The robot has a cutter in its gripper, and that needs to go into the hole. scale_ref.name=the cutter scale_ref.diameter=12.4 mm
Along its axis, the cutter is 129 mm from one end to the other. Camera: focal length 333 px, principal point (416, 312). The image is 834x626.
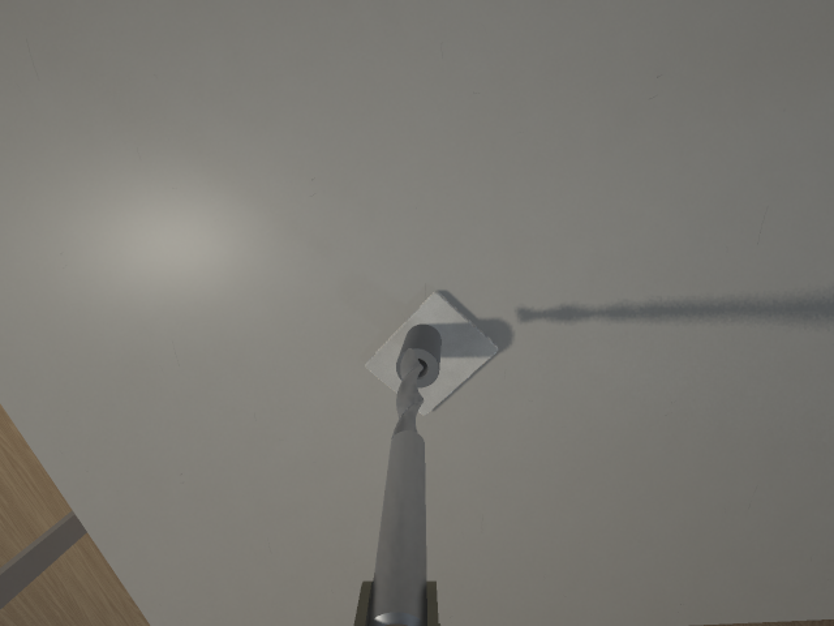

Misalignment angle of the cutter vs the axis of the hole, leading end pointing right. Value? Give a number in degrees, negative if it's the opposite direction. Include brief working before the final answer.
Leading end at (412, 357)
50 mm back along its center line: (409, 409)
If it were straight, that would be at (399, 407)
The difference has a component of 10.3 px right
At about 2.35 px/mm, that's 10.3 / 2.35 = 4.4 mm
Its back end leans asin(4.4 / 50) = 5° that way, so its leading end points left
Final answer: -5

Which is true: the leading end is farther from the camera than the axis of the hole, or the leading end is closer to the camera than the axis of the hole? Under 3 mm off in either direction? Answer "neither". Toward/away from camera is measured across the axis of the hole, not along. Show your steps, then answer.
Leading end at (412, 357), hole at (417, 368)
Gap along the axis ≈ 17.7 mm
Pushed straight in, it lands at (415, 345)
Its miss has a component of 22.5 px closer to the camera
Scale that way ≈ 1.45 px/mm
Offset = 22.5 / 1.45 = 15.5 mm
Final answer: closer

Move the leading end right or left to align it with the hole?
right

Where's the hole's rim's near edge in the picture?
(419, 359)

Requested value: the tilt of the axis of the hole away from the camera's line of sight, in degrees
28°

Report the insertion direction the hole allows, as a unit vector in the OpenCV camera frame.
[0.10, -0.30, 0.95]

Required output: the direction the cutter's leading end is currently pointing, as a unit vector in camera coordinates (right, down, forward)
[0.01, -0.31, 0.95]
